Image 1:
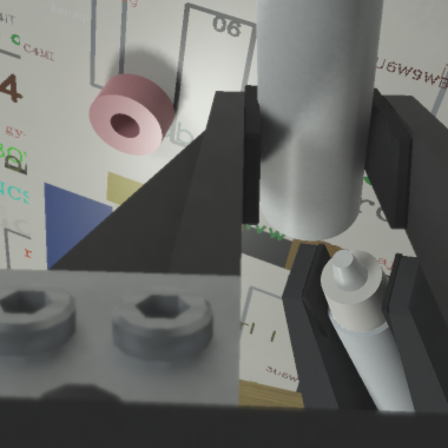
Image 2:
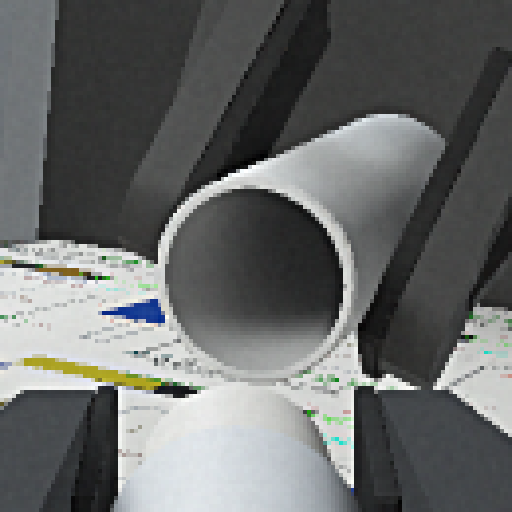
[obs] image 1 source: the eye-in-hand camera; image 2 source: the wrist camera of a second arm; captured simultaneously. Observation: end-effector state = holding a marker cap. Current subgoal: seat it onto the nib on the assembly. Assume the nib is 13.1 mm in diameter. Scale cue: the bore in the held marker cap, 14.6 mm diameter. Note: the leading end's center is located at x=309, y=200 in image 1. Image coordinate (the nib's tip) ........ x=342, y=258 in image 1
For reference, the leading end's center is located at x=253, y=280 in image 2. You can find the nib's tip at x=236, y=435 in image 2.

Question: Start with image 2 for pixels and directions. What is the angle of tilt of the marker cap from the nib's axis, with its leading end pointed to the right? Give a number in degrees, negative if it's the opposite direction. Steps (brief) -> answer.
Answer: Leading end at x=253, y=280
50 mm back along its center line: x=383, y=193
If it were straight, that would be at x=248, y=137
The difference has a component of 133.2 px to the right
At about 9.19 px/mm, that's 133.2 / 9.19 = 14.5 mm
Its tail end leans asin(14.5 / 50) = 17° that way, so its leading end points to the left
Final answer: -17
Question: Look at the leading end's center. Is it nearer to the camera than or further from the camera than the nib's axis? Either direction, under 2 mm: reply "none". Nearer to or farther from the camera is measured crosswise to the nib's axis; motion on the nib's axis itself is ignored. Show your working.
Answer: Image 2: leading end at x=253, y=280, nib at x=236, y=435
Image 1: leading end at x=309, y=200, nib at x=342, y=258
Let g be the gap along the axis, d the offset away from image 2's camera, and s the offset to the right in image 2
s ≈ 1.4 mm
In image 2 it looks 11.8 mm out along the axis: 0.39 g - 0.92 d + 0.01 s = 11.8
In image 1 it looks 10.6 mm out along the axis: 0.59 g + 0.64 d - 0.49 s = 10.6
Solving: g = 22.6 mm, d = -3.2 mm
Final answer: nearer
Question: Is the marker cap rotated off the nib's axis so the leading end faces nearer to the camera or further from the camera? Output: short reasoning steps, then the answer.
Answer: Leading end at x=253, y=280
50 mm back along its center line: x=383, y=193
If it were straight, that would be at x=248, y=137
The difference has a component of 52.0 px further from the camera
At about 8.97 px/mm, that's 52.0 / 8.97 = 5.8 mm
Its tail end leans asin(5.8 / 50) = 7° that way, so its leading end points nearer to the camera
Final answer: nearer
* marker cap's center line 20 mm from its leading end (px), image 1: x=313, y=115
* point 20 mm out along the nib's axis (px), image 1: x=312, y=193
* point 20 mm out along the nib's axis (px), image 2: x=236, y=330
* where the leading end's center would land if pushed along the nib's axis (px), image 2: x=256, y=388
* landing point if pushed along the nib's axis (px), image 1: x=344, y=274
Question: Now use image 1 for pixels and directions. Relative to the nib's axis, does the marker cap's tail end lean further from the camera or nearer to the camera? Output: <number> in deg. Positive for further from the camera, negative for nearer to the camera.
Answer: -5
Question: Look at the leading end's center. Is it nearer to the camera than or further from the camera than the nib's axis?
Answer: nearer
